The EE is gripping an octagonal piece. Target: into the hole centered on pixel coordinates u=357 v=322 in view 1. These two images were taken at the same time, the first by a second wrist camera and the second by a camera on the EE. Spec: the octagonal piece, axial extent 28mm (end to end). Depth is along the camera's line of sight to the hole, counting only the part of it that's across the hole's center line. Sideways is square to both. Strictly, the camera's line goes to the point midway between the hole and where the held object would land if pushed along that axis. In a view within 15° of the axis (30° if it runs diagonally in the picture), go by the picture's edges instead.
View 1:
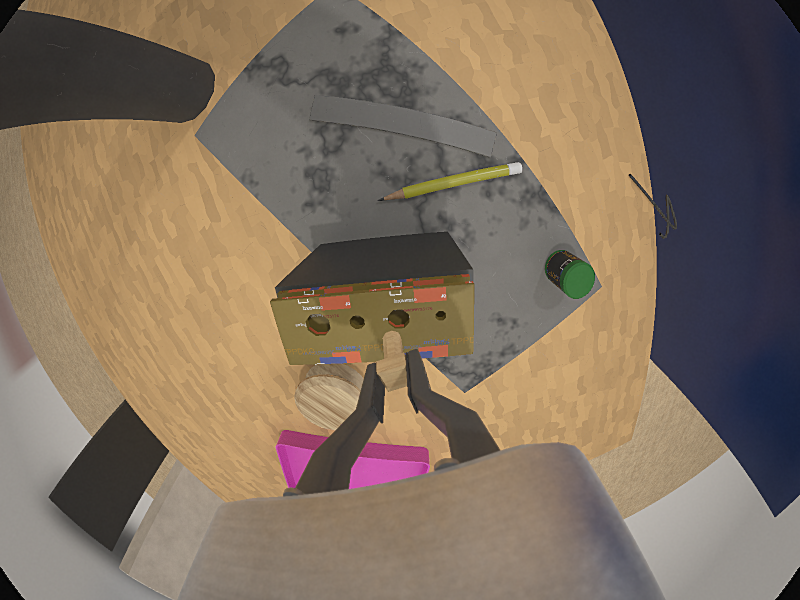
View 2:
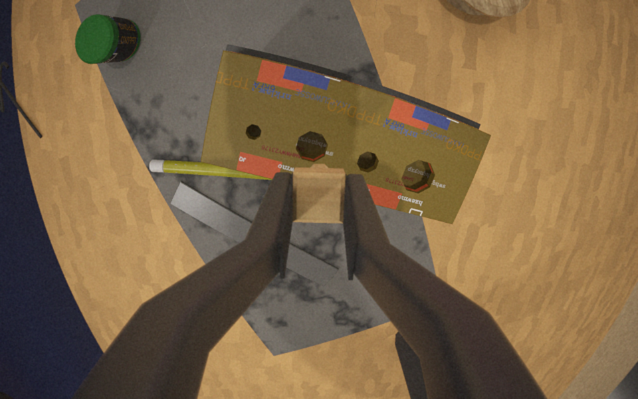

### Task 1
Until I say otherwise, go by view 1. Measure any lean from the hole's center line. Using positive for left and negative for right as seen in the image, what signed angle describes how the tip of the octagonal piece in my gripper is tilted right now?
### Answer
8°
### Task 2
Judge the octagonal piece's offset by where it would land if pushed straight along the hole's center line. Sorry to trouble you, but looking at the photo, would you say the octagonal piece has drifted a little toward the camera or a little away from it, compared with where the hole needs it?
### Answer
toward
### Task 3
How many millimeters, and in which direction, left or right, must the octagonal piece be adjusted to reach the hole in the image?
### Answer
19.2 mm, left
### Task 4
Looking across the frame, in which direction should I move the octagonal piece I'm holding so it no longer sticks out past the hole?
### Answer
To the left.
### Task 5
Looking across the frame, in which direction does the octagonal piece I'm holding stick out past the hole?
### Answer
To the right.
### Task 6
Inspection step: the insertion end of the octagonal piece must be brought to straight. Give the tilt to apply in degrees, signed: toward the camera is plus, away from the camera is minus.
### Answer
-6°
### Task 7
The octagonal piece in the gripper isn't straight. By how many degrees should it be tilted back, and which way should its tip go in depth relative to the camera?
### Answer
6°, tip away from the camera
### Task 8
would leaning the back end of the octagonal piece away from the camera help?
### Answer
no
